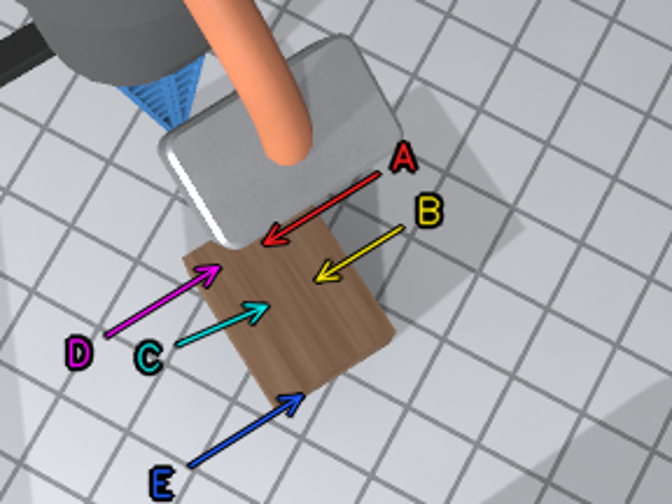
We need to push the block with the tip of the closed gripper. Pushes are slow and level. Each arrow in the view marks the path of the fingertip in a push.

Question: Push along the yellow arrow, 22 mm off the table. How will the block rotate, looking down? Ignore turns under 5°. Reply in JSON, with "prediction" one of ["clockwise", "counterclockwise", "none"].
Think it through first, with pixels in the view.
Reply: The push goes from [401, 227] to [317, 279].
In the view, it goes mostly left.
The center of mass is at [288, 302]. Projected to the push's height, it's at [288, 297].
The push's line passes through the center of mass.
Pushing left, through the center of mass, slides it with almost no turn.
Answer: {"prediction": "none"}
